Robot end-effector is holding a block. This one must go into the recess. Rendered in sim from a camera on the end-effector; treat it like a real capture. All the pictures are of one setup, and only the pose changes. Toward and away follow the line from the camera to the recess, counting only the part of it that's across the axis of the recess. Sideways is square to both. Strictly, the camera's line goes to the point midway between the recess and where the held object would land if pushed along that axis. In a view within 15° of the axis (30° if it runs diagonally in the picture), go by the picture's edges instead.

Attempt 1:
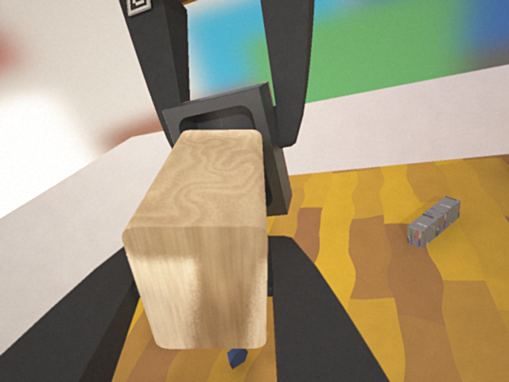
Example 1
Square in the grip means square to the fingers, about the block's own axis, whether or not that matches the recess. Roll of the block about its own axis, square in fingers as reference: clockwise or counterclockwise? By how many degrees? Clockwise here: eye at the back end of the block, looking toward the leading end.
0°
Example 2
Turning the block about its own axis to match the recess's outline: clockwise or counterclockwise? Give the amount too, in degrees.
counterclockwise, 14°
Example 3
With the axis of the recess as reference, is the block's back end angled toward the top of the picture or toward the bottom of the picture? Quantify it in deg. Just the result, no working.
down, 6°
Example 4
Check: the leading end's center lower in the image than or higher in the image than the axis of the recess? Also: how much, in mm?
lower, 2.3 mm
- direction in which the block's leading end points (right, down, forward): [0.00, -0.53, 0.85]

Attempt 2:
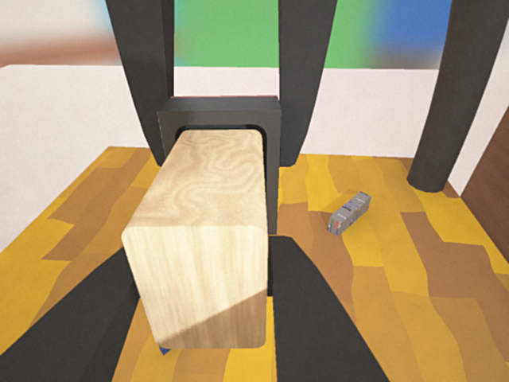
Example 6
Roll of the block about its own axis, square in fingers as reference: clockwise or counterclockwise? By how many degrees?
0°
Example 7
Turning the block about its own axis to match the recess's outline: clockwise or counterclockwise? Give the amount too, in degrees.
0°
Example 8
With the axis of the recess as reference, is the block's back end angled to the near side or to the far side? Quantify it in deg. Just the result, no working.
0°
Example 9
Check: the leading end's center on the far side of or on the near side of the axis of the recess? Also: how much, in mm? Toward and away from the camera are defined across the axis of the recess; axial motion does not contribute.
0.0 mm
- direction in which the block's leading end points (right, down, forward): [0.00, -0.53, 0.85]

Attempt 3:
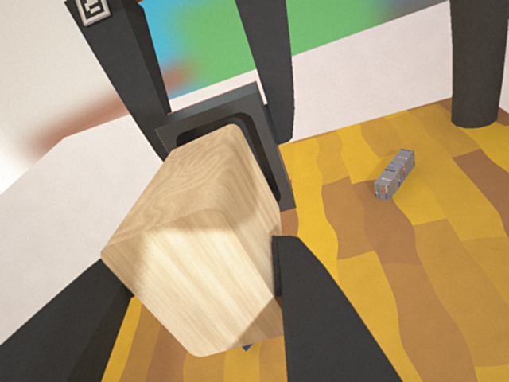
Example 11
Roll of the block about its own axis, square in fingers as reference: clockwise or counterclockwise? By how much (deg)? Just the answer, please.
counterclockwise, 24°
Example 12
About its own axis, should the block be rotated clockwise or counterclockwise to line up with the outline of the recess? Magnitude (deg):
clockwise, 5°
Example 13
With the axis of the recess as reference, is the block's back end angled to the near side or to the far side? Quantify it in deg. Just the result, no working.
near side, 2°
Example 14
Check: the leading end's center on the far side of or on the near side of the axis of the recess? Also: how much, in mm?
near side, 0.7 mm
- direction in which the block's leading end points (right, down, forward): [0.02, -0.50, 0.87]

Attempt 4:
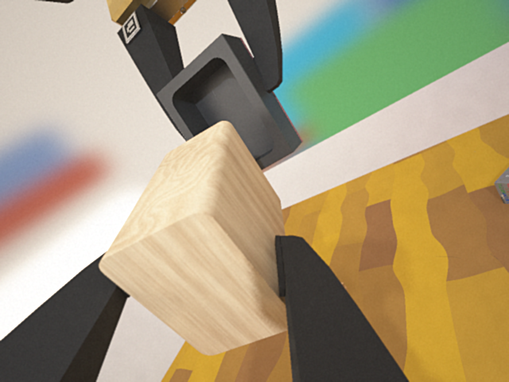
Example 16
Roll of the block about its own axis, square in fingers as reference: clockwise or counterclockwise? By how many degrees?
counterclockwise, 30°
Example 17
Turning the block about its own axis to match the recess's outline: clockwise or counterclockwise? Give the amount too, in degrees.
counterclockwise, 6°
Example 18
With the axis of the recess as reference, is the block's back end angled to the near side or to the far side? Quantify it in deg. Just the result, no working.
near side, 12°
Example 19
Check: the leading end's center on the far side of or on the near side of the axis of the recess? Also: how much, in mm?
near side, 0.4 mm
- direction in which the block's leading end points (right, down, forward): [0.00, -0.53, 0.85]

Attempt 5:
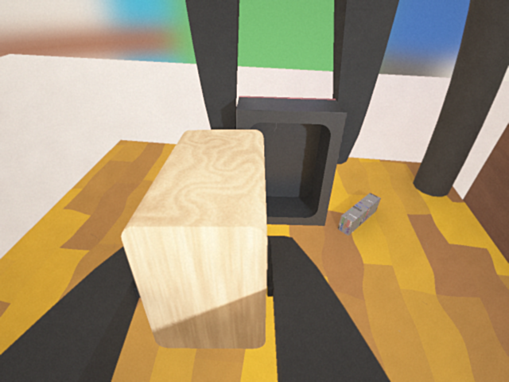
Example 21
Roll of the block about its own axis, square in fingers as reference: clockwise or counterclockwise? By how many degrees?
0°
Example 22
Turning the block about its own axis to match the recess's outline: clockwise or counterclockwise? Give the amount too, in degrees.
clockwise, 2°
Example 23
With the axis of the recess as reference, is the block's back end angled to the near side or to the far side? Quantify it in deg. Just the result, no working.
0°
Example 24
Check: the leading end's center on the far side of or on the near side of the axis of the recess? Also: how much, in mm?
near side, 5.2 mm
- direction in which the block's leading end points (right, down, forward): [0.01, -0.53, 0.85]

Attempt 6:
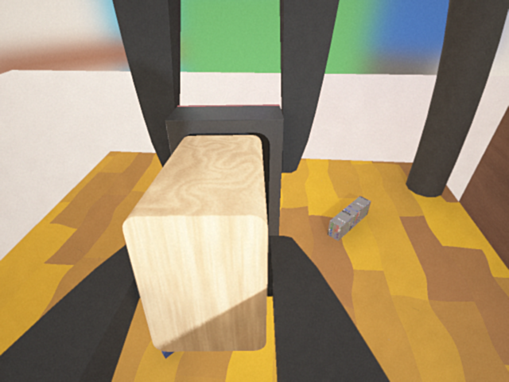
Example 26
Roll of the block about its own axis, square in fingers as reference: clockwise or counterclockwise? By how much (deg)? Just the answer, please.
0°
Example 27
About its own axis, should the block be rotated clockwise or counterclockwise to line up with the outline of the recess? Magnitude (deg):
0°
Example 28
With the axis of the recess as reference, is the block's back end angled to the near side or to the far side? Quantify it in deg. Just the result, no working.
near side, 3°
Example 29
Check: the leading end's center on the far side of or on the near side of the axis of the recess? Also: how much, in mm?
near side, 1.8 mm
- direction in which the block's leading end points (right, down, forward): [0.00, -0.46, 0.89]
